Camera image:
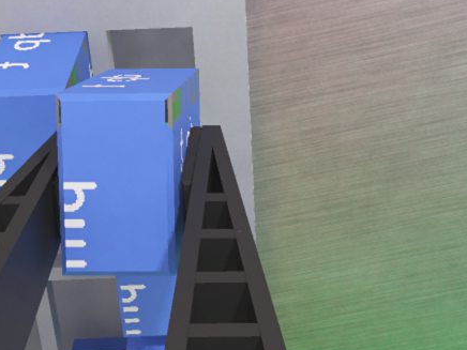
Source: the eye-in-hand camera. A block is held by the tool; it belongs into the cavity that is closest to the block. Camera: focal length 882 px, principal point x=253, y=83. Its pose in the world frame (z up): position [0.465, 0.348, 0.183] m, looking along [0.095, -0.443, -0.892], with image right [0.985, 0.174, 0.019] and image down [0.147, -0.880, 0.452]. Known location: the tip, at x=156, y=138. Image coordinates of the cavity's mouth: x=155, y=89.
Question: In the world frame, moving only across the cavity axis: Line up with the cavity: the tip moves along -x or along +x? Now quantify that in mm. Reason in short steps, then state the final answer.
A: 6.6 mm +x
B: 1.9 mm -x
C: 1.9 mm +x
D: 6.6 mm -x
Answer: Move right ≈ -1.9 mm, along [1.00, -0.02, 0.00]
Move to the far side ≈ -0.7 mm, along [-0.02, -1.00, 0.00]
x: -1.9 × 1.0 + -0.7 × -0.02 = -1.9 mm
Answer: B
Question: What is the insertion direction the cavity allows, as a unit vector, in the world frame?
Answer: [0.00, 0.00, -1.00]
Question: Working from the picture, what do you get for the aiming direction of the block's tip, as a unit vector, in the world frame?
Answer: [0.12, -0.34, -0.93]
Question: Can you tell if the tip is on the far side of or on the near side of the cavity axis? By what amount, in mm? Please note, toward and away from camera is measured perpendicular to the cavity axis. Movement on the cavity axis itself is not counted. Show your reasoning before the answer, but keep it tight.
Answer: Tip at x=156, y=138, cavity at x=155, y=89
Gap along the axis ≈ 18.2 mm
Pushed straight in, it lands at x=163, y=94
Its miss has a component of 3.2 px to the far side
Scale that way ≈ 4.28 px/mm
Offset = 3.2 / 4.28 = 0.7 mm
Answer: 0.7 mm to the far side
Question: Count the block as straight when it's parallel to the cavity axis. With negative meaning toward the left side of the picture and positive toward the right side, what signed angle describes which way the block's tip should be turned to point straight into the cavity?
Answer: -7°
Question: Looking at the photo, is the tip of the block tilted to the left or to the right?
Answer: To the right.
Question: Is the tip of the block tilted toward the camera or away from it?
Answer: away
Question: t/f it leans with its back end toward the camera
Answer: true
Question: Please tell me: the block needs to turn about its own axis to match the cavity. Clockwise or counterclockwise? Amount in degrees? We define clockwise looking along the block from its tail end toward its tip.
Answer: 1° counterclockwise
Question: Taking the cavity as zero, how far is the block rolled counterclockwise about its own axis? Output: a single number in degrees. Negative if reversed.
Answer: -1
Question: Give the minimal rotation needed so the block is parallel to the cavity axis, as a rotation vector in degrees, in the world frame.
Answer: [20, 7, 0]
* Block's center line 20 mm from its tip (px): x=138, y=159
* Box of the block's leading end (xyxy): [115, 72, 197, 203]
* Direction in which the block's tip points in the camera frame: [0.04, -0.11, 0.99]
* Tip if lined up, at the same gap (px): x=147, y=133
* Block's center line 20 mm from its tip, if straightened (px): x=147, y=199
